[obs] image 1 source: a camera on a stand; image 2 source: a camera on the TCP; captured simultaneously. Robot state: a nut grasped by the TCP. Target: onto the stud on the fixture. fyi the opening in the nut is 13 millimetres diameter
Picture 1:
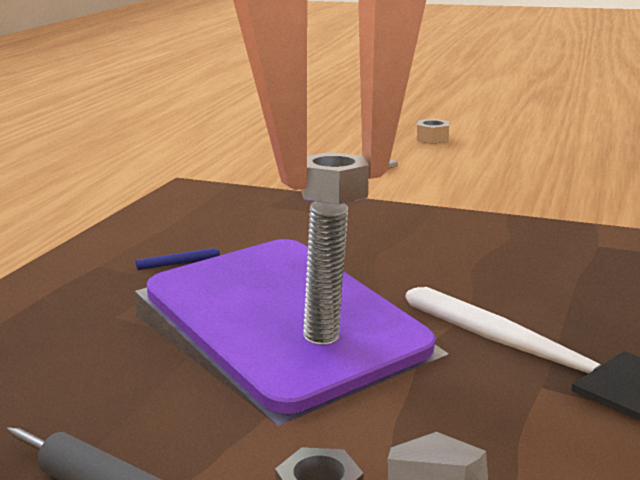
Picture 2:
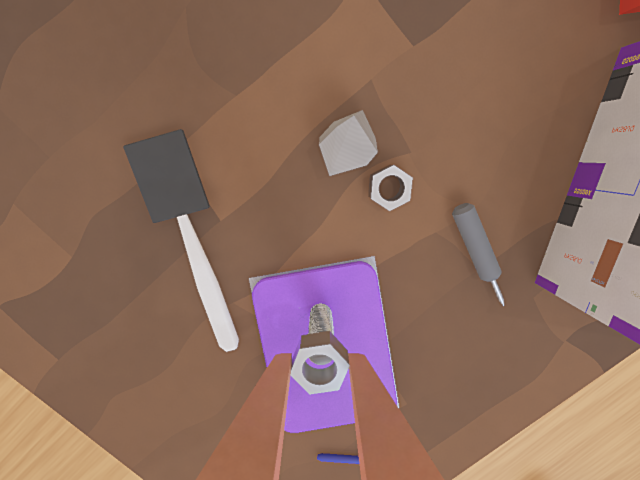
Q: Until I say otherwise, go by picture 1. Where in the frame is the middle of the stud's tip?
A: (329, 206)
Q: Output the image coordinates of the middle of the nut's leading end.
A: (333, 193)
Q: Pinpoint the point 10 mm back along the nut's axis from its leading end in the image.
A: (333, 161)
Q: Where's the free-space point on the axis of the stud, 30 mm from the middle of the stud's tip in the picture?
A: (335, 112)
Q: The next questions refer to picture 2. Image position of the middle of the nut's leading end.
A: (319, 354)
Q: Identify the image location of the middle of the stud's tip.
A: (321, 352)
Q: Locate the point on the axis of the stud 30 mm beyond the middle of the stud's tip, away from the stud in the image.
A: (321, 392)
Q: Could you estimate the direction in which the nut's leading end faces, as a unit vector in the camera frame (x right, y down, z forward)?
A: [0.01, -0.26, 0.97]
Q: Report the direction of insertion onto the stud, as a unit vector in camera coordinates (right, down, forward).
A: [0.00, -0.13, 0.99]
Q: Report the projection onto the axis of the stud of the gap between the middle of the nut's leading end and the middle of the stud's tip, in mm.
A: 4.6 mm
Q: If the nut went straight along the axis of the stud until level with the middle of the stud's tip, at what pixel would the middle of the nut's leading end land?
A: (319, 349)
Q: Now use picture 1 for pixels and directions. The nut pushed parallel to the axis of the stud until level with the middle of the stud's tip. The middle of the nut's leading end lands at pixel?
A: (332, 207)
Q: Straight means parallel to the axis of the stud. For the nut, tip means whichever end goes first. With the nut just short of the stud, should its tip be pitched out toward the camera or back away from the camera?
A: Back away from the camera
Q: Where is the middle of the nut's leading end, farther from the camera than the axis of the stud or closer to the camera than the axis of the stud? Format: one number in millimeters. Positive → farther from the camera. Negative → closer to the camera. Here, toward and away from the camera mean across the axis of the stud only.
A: -0.9
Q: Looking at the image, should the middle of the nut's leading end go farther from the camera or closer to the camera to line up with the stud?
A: Farther
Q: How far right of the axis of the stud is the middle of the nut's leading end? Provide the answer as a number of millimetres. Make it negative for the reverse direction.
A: 1.1
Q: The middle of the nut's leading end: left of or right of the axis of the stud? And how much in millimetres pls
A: Right, 1.1 mm
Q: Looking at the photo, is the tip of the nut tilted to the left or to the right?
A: To the right.
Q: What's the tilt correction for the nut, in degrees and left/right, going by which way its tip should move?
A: 3.1° left
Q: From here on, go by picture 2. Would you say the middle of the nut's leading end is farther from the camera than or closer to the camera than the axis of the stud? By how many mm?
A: Closer, 1.3 mm
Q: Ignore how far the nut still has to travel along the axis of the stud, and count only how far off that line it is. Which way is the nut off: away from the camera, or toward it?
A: toward
